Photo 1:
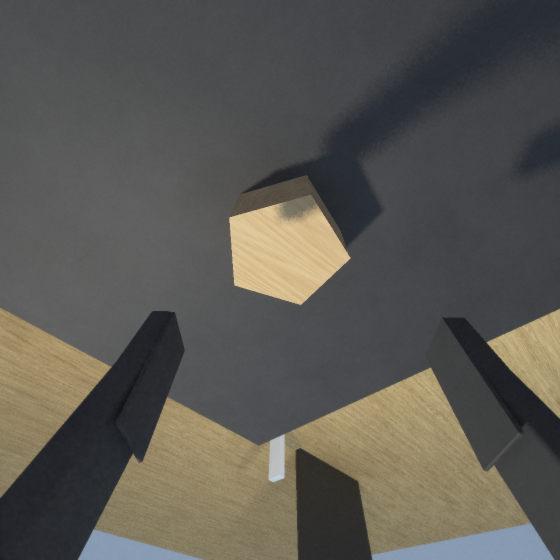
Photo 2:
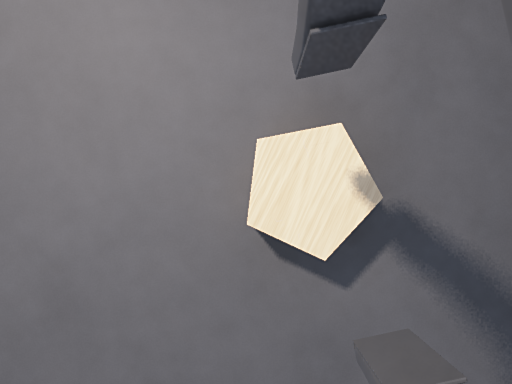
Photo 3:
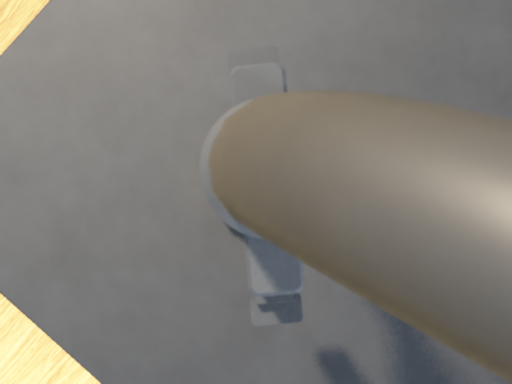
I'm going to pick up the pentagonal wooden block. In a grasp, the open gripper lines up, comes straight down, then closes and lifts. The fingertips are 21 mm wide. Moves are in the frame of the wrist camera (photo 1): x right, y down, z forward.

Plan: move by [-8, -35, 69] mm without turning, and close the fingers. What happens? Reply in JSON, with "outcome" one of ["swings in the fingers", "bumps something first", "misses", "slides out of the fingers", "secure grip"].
{"outcome": "secure grip"}

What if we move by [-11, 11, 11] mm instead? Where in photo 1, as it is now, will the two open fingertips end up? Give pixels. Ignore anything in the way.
[163, 352] and [392, 358]

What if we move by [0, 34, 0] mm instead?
[180, 417] and [432, 423]

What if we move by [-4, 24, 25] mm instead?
[190, 371] and [396, 376]

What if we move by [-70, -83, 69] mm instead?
[108, 182] and [264, 185]
